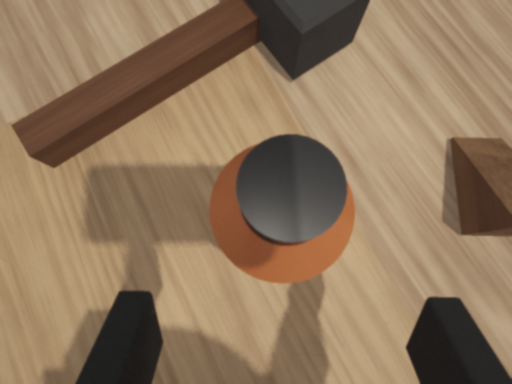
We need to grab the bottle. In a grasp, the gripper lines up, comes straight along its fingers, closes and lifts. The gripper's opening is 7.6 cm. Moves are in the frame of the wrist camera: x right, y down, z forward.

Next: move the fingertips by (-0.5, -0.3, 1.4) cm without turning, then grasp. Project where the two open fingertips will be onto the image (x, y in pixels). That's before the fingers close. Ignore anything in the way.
(156, 292) and (380, 297)

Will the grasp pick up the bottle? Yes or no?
No

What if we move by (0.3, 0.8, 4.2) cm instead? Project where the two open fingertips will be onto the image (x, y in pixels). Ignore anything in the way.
(194, 298) and (372, 301)

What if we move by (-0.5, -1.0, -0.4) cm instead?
(135, 287) and (402, 293)

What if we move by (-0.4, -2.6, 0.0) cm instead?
(146, 229) and (401, 234)
